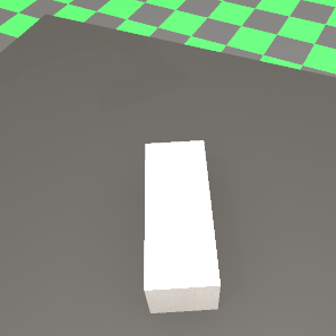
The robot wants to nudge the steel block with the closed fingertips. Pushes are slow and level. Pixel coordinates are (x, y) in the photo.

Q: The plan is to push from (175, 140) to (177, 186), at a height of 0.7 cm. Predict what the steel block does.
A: It slides along with almost no turn.
